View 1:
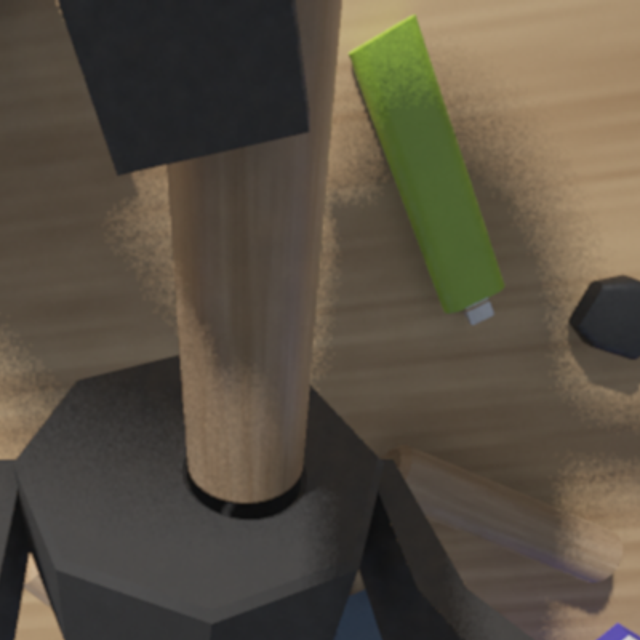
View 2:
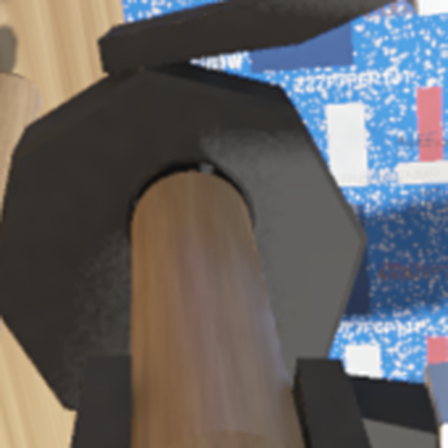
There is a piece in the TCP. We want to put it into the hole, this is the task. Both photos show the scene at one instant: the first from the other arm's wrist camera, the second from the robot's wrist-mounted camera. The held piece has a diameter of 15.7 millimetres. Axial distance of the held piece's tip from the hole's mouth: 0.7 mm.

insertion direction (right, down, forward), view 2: [0.02, -0.40, 0.92]
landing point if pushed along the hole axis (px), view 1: (244, 473)
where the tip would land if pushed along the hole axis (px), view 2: (190, 222)
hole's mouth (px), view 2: (190, 222)
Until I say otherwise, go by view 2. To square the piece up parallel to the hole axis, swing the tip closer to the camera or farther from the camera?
farther
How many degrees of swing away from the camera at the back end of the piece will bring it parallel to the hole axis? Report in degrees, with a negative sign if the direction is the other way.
-6
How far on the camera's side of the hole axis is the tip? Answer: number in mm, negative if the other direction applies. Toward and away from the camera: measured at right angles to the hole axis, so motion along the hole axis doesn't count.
0.0
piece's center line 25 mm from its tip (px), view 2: (199, 300)
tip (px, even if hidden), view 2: (190, 223)
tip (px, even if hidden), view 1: (244, 469)
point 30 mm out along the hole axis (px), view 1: (271, 284)
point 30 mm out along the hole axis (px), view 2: (198, 293)
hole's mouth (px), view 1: (244, 473)
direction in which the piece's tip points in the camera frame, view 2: [0.00, -0.49, 0.87]
